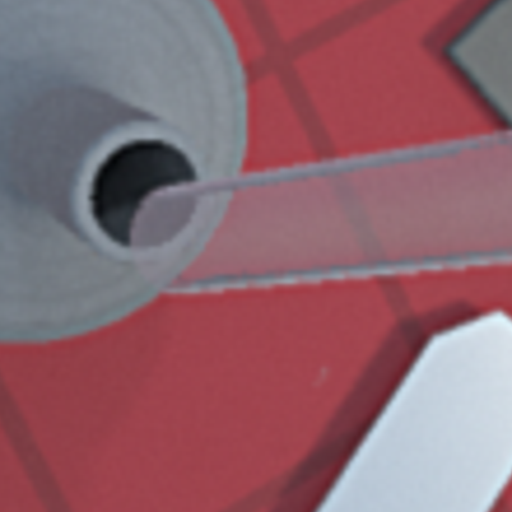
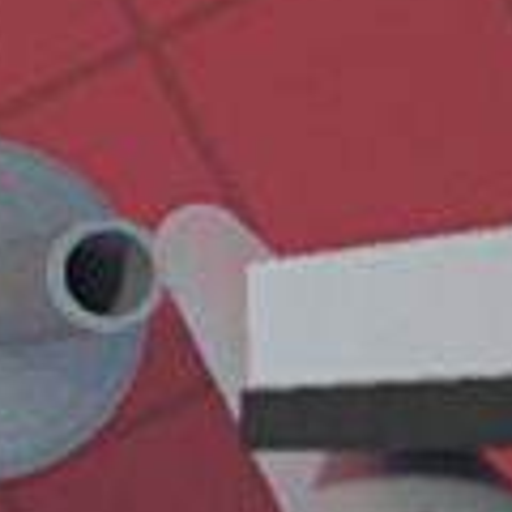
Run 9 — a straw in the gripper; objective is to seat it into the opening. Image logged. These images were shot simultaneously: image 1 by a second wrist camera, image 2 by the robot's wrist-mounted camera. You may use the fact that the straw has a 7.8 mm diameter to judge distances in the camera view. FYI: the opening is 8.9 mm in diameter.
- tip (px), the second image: (200, 247)
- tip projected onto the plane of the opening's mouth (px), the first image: (124, 203)
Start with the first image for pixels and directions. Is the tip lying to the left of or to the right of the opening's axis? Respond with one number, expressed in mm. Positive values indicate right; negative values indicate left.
-1.6
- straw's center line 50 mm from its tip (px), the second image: (252, 316)
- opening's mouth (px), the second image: (108, 273)
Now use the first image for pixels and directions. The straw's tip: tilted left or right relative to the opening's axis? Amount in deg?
left, 17.5°
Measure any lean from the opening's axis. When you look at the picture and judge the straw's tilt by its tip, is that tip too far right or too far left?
The tip is too far left.
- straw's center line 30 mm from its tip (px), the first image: (419, 208)
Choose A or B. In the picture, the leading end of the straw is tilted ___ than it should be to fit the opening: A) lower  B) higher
A
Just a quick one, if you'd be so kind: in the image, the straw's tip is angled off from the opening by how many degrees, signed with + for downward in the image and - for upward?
+11.0°
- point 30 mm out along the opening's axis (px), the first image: (239, 253)
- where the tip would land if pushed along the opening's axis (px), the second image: (125, 266)
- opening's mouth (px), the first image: (144, 193)
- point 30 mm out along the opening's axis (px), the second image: (234, 241)
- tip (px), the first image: (177, 239)
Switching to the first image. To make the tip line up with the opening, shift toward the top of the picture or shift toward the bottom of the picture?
up
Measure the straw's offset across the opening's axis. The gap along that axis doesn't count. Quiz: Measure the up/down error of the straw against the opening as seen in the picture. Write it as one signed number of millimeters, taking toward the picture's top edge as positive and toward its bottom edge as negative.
-0.7 mm
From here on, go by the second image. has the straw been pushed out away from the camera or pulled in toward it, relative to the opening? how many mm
pushed out away from the camera, 1.8 mm
